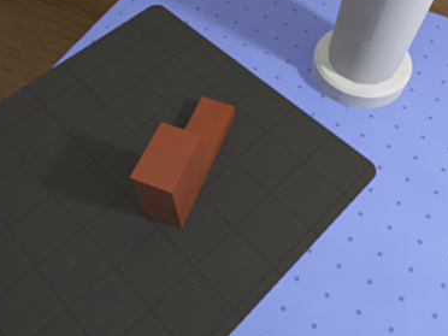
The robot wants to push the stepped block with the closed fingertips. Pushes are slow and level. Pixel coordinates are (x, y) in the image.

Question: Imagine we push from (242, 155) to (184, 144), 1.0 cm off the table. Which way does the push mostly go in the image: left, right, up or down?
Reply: left

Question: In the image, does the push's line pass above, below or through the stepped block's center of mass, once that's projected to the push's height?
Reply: Above it

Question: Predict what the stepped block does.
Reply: It slides, and turns counterclockwise by about 30° (seen from above).
